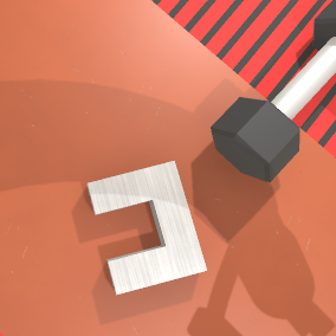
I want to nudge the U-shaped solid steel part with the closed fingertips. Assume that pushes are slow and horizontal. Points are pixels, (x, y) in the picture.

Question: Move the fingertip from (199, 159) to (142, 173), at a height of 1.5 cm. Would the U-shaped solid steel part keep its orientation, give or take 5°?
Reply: No.
